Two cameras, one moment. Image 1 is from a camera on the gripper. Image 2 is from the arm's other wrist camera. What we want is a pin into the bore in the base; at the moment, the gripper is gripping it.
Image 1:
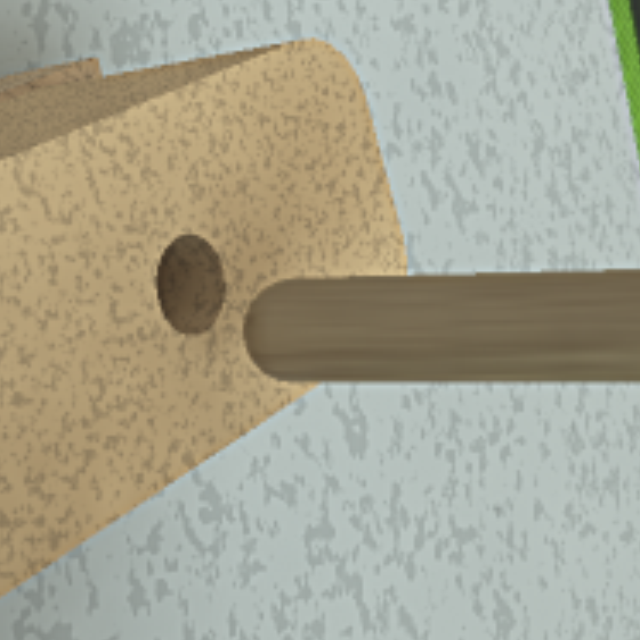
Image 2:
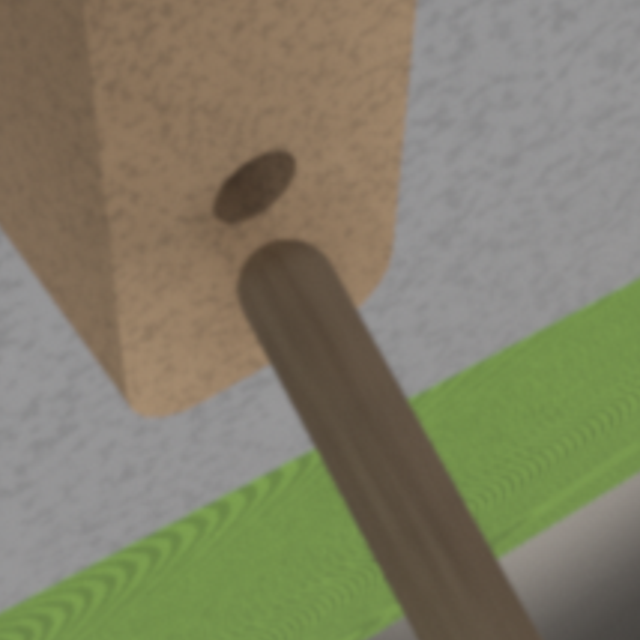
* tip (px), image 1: x=250, y=330
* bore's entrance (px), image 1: x=191, y=284
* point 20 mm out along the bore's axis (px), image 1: x=383, y=265
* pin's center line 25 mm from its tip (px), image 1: x=542, y=326
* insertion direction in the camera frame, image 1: [-0.81, 0.19, 0.56]
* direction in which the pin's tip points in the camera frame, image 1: [-0.91, 0.11, 0.41]
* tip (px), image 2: x=265, y=248
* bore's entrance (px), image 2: x=255, y=187
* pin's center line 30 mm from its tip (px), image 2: x=443, y=573
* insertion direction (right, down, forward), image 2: [-0.60, -0.67, 0.43]
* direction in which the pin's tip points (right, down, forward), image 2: [-0.49, -0.81, 0.34]
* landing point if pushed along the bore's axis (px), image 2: x=218, y=189
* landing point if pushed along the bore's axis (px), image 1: x=185, y=335

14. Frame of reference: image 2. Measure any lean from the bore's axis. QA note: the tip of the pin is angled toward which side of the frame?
Right

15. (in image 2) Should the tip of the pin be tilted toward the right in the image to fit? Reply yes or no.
no

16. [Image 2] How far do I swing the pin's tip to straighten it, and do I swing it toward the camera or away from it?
7°, away from the camera

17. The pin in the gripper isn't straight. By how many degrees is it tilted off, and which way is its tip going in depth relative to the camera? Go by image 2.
7°, tip toward the camera

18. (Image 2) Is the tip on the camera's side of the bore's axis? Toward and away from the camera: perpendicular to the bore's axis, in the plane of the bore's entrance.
yes

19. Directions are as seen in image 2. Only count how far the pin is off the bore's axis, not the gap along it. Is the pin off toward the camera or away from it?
toward

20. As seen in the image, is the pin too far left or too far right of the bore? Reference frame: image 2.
Too far left
